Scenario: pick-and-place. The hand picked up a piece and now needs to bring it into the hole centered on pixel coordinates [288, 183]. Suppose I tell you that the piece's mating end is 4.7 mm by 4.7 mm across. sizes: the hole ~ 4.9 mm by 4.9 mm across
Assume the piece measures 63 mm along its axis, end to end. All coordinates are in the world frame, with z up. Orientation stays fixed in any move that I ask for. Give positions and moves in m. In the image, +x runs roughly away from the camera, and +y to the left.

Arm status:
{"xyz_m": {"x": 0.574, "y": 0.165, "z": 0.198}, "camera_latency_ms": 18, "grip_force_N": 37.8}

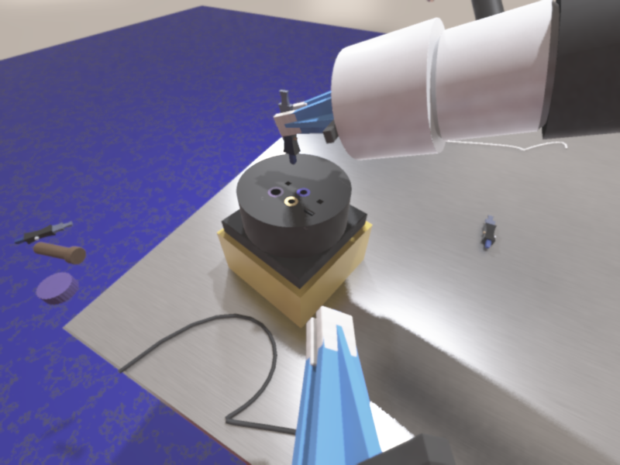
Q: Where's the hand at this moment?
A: {"x": 0.574, "y": 0.165, "z": 0.198}
